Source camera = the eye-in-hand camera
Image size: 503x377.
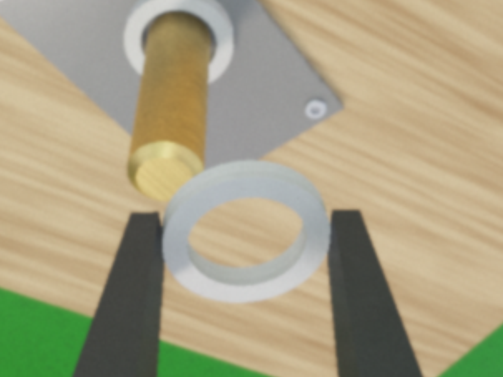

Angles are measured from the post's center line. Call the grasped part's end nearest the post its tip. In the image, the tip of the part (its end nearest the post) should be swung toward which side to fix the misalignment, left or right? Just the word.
right

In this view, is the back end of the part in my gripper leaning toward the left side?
No

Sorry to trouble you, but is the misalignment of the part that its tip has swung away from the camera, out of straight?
Yes

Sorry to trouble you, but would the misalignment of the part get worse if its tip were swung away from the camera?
Yes

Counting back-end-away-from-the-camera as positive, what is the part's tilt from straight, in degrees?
-3 degrees

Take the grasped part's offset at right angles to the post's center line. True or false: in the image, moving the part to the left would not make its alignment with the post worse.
True

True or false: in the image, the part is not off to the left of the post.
True

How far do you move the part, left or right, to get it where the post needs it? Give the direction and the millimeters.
13.6 mm left

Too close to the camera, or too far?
Too close.
